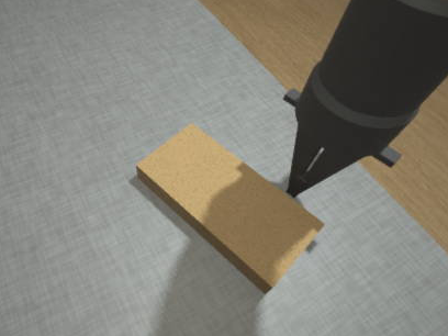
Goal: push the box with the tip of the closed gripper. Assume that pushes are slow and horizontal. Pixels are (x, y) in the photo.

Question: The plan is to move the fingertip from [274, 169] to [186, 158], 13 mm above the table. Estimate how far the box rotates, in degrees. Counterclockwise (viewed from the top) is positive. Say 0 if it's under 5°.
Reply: 21
